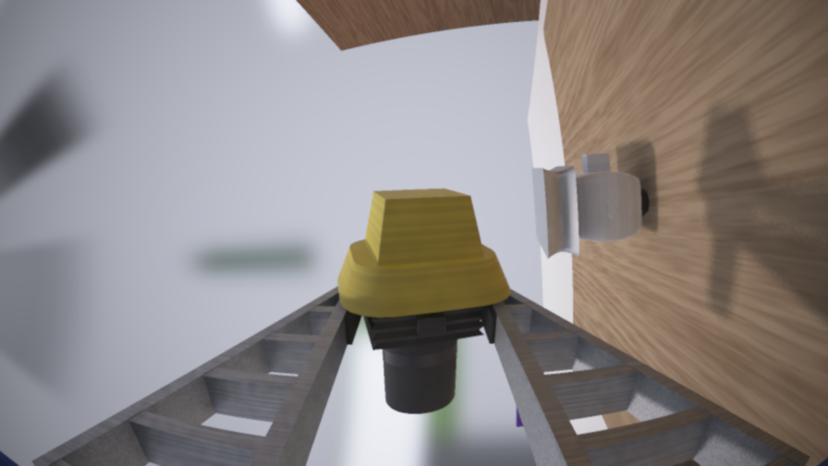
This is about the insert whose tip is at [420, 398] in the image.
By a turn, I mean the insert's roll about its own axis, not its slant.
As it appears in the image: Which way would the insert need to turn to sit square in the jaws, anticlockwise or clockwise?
Clockwise
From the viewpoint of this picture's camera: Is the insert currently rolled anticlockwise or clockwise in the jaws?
Anticlockwise
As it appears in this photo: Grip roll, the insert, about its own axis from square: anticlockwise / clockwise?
Anticlockwise
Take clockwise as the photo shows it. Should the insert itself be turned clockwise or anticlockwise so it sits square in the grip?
Clockwise
